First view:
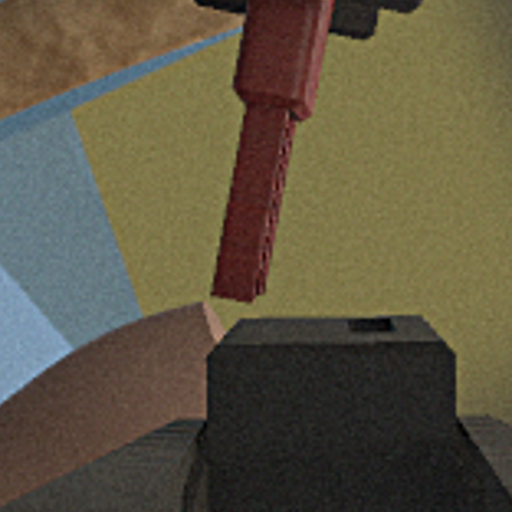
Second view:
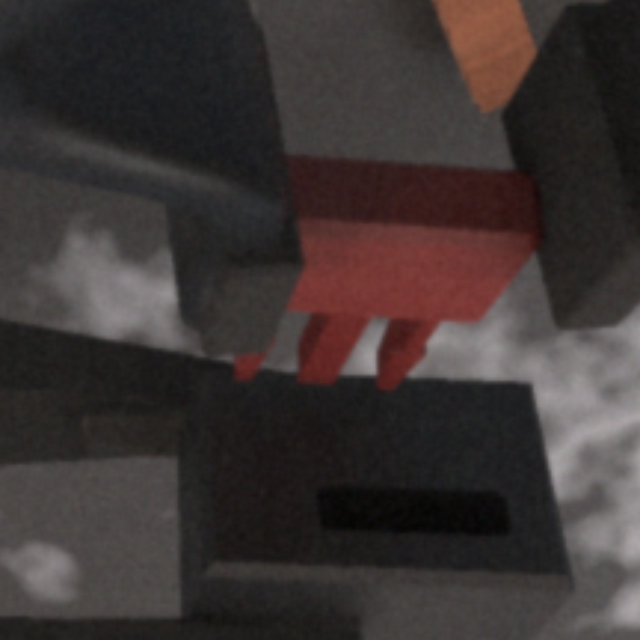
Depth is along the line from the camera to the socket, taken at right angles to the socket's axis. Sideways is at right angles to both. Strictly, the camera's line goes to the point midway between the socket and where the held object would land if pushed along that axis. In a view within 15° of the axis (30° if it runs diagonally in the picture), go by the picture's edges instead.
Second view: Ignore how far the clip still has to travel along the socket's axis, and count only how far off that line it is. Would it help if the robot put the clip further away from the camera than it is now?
No
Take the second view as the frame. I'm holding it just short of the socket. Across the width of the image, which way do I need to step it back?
To the right.
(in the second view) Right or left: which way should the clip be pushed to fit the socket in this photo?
It should be pushed to the right.
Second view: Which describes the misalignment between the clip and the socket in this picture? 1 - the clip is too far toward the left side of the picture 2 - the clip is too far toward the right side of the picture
1
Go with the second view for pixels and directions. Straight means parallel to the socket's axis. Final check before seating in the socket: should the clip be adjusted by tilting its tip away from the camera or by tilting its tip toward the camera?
It should be adjusted by tilting its tip 11° toward the camera.
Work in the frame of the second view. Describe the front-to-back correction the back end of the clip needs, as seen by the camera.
Leaning away from the camera
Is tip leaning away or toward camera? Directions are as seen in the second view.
away
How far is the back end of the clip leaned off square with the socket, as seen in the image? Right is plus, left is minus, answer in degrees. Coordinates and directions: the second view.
5°
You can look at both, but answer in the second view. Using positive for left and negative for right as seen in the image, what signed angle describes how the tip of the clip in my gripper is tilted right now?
5°
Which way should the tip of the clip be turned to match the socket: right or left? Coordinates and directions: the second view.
Right
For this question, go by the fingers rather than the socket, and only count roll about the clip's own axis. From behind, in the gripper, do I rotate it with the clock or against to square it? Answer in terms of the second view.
against
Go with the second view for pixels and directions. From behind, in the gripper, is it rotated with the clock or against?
with
